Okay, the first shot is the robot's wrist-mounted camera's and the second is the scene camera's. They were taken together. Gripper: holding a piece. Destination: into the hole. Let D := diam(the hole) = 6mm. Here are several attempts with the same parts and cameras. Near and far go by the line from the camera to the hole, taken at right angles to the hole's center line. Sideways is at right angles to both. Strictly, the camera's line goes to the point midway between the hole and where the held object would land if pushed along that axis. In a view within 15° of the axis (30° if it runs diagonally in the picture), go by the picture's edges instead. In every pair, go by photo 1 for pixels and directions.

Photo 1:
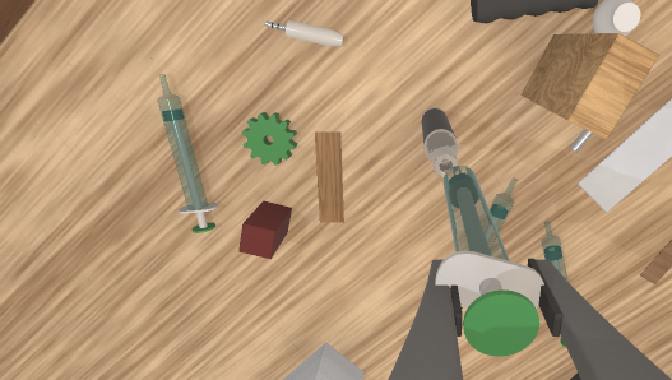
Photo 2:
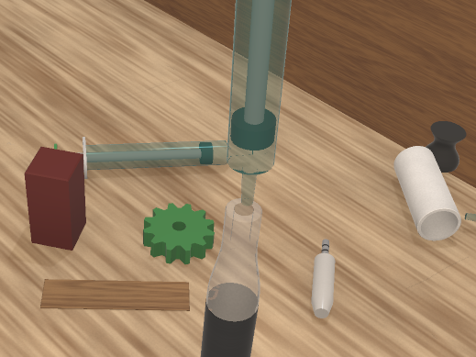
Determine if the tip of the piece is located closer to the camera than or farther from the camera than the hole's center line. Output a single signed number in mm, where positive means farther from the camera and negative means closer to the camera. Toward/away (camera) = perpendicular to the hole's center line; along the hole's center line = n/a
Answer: 1.2

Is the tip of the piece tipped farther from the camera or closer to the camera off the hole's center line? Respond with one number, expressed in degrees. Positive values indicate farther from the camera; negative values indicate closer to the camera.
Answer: -2
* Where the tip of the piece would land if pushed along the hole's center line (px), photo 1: (455, 166)

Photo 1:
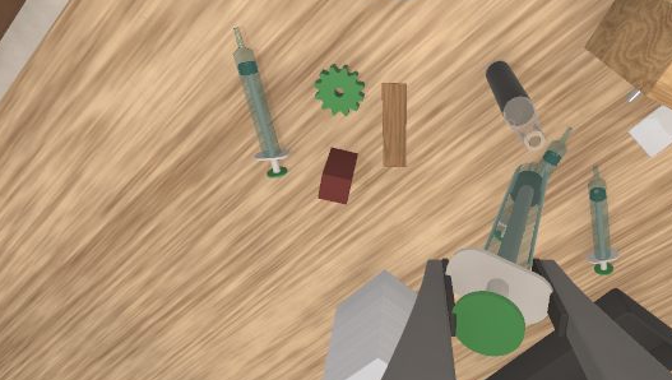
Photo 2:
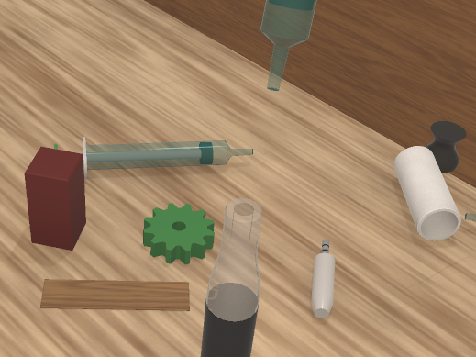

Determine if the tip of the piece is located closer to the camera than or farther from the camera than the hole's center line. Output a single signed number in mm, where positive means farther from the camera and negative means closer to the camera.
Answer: -9.5

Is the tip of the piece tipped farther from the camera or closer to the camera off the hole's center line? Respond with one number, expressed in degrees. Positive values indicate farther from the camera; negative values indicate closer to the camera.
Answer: 17
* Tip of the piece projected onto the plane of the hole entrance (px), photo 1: (517, 131)

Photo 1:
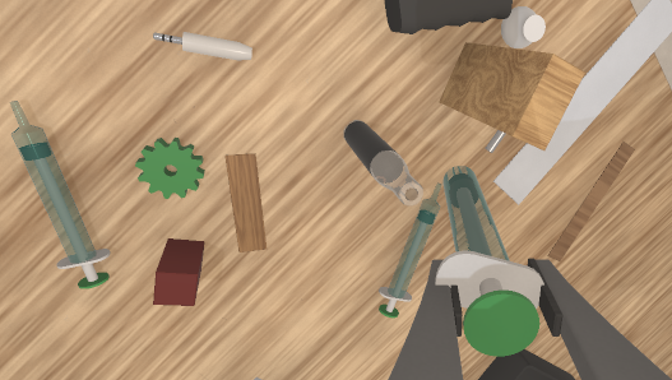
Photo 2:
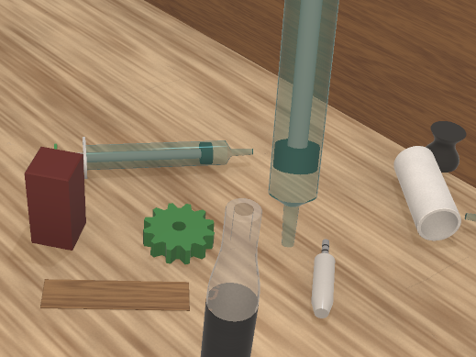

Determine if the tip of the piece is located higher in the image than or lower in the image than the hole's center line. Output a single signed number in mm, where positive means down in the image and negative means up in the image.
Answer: -10.2
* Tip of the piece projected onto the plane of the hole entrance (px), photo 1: (453, 167)
